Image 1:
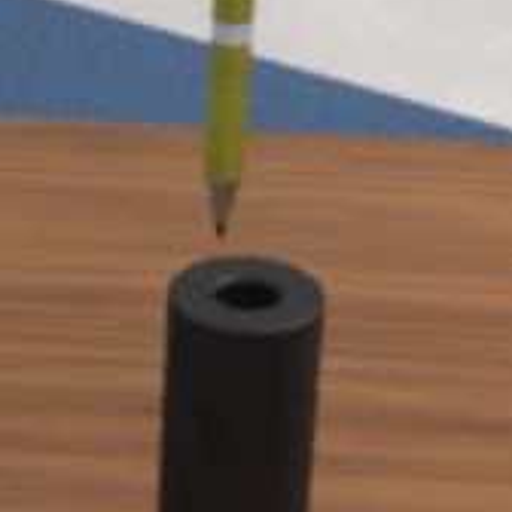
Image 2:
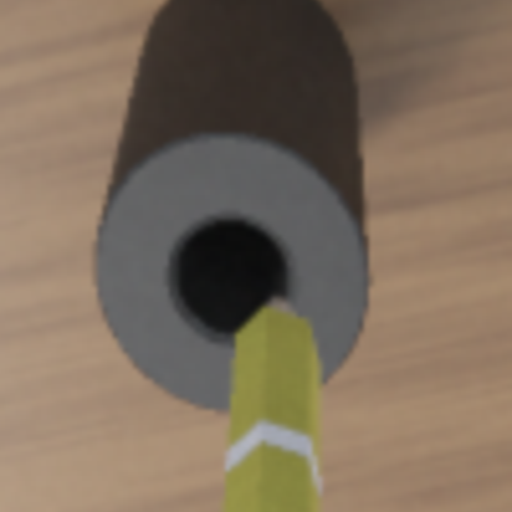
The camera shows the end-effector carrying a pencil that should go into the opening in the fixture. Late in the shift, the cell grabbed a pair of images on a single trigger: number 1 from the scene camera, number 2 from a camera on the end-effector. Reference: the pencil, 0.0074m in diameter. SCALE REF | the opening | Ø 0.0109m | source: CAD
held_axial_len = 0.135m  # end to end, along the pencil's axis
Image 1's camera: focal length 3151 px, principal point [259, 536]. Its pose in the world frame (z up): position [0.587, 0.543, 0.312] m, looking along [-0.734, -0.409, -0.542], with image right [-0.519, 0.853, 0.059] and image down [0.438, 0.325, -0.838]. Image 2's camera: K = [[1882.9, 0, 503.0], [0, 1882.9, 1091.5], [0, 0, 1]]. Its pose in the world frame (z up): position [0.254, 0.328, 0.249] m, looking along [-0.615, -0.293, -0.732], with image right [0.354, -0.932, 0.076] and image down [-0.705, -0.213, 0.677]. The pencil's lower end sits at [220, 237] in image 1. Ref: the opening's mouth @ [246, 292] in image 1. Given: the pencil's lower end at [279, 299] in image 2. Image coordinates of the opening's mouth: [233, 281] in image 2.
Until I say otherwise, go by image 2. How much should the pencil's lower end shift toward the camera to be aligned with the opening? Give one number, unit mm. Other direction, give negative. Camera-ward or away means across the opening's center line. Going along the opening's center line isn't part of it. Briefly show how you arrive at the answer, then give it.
Image 2: leading end at [279, 299], opening at [233, 281]
Image 1: leading end at [220, 237], opening at [246, 292]
Let g be the gap along the axis, d the offset away from image 2's camera, and s the offset to the right in image 2
s ≈ 4.3 mm
In image 2 it looks 0.9 mm out along the axis: 0.34 g + 0.94 d - 0.03 s = 0.9
In image 1 it looks 8.5 mm out along the axis: 0.88 g + 0.45 d + 0.14 s = 8.5
Solving: g = 10.3 mm, d = -2.6 mm
Answer: -2.6
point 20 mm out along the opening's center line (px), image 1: [253, 182]
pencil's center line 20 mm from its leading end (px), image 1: [226, 125]
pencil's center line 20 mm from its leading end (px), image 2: [276, 388]
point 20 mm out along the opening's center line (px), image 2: [226, 364]
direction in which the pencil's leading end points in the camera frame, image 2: [-0.08, -0.68, 0.73]
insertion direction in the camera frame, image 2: [-0.08, -0.68, 0.73]
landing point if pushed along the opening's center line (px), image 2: [280, 259]
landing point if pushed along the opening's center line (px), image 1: [216, 293]
